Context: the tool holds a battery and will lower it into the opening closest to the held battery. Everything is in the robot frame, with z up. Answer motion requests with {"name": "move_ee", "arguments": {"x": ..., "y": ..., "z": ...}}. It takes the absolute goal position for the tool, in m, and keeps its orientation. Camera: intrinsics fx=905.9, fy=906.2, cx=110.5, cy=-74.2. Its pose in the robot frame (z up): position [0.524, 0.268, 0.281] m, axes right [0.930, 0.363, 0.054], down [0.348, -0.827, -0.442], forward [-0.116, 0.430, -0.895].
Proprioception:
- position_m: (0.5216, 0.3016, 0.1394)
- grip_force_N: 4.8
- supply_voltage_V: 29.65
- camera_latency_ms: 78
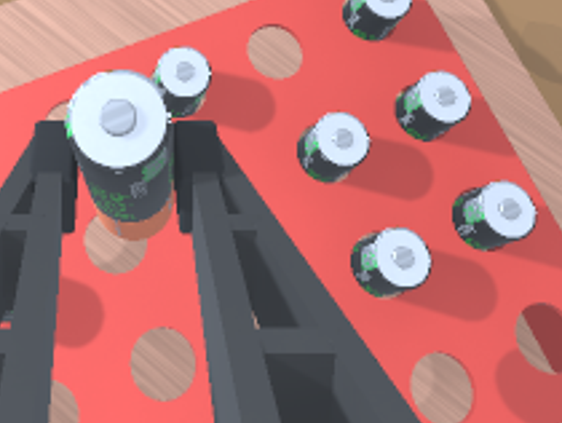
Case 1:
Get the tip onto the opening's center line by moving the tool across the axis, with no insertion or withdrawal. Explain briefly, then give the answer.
Now at (0.5216, 0.3016, 0.1394)
Move by (0.0001, 0.0020, 0.0000)
x: 0.5216 + 0.0001 = 0.5217
y: 0.3016 + 0.0020 = 0.3036
z: 0.1394 + 0.0000 = 0.1394
Answer: {"name": "move_ee", "arguments": {"x": 0.5217, "y": 0.3036, "z": 0.1394}}
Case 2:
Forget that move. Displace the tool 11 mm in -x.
{"name": "move_ee", "arguments": {"x": 0.5106, "y": 0.3016, "z": 0.1394}}
